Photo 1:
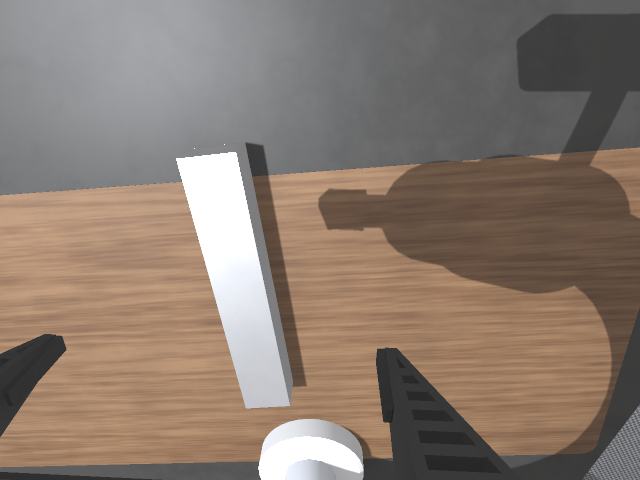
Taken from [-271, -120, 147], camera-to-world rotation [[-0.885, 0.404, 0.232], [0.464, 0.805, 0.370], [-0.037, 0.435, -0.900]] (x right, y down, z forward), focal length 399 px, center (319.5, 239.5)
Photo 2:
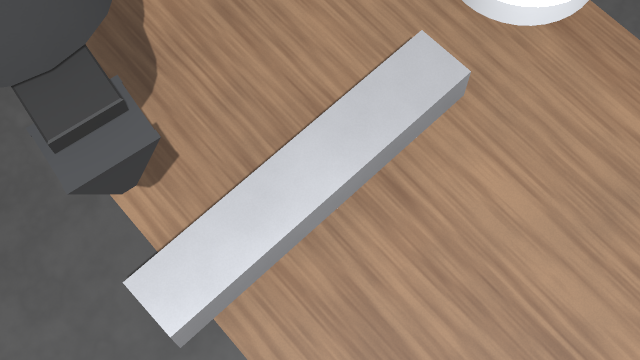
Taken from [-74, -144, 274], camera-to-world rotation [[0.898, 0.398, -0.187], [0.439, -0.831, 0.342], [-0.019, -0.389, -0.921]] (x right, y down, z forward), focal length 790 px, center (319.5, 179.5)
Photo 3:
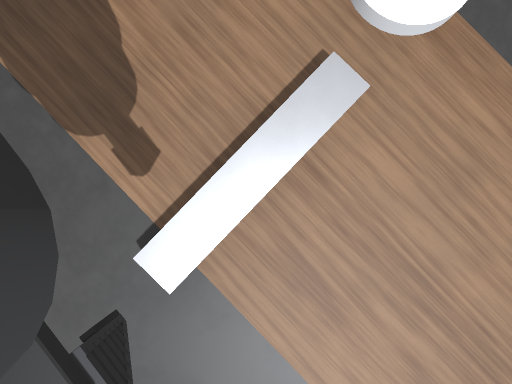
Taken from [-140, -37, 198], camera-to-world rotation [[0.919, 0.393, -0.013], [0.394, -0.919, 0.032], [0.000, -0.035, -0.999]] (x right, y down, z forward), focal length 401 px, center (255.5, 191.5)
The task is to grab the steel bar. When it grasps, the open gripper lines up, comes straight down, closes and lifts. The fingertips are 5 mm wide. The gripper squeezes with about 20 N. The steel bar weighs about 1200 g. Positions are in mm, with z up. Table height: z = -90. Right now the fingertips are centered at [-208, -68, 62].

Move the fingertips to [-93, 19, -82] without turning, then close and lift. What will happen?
A finger hits the steel bar on the way in.

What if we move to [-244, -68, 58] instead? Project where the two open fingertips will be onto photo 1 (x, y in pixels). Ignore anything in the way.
[171, 287] and [500, 299]
